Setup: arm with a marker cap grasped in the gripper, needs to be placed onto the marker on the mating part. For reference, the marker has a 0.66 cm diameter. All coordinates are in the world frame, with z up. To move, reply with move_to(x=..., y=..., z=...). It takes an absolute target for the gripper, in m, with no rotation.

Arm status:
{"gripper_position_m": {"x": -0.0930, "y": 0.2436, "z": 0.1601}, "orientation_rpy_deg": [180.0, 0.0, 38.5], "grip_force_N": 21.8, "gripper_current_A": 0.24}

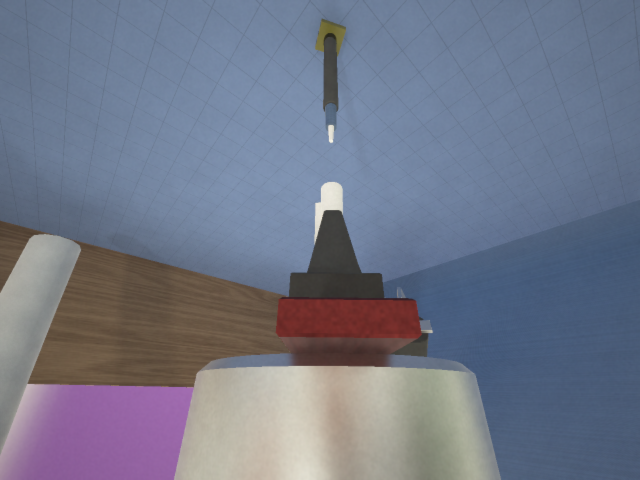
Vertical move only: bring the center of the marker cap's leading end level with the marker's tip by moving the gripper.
move_to(x=-0.0930, y=0.2436, z=0.1280)

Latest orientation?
[180.0, 0.0, 38.5]
